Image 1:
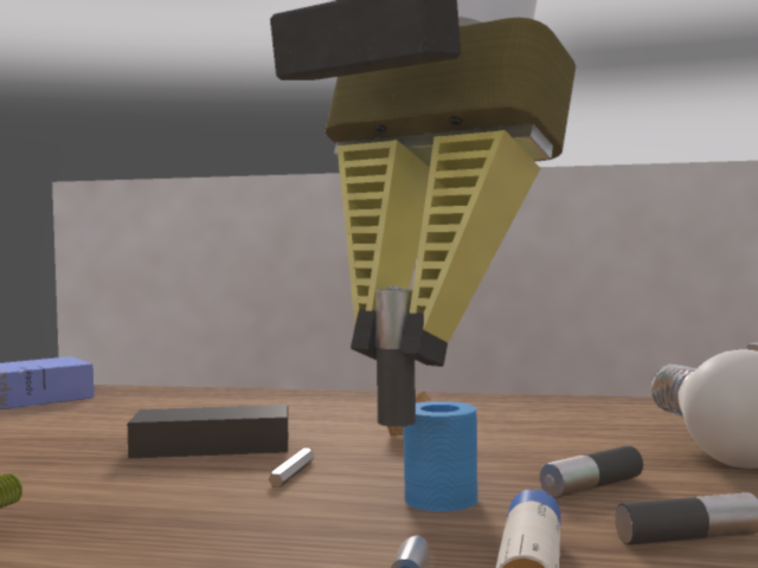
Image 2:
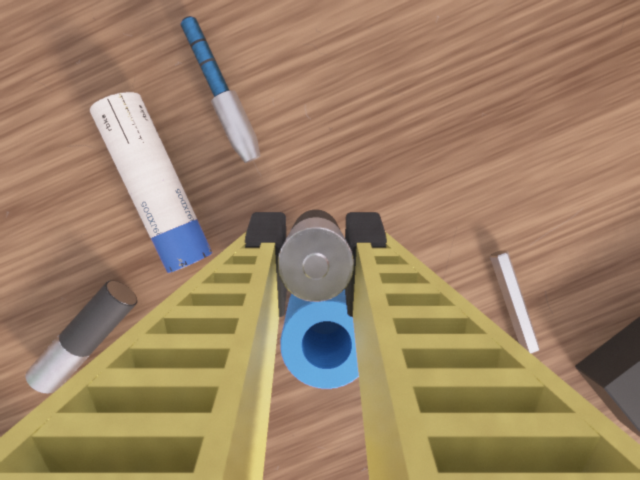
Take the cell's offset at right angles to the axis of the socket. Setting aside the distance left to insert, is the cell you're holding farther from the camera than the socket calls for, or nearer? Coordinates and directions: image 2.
Nearer
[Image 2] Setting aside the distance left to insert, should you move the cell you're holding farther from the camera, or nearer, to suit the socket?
Farther
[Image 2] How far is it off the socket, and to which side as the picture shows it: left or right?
2 mm to the left
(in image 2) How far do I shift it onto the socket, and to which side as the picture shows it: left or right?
2 mm to the right
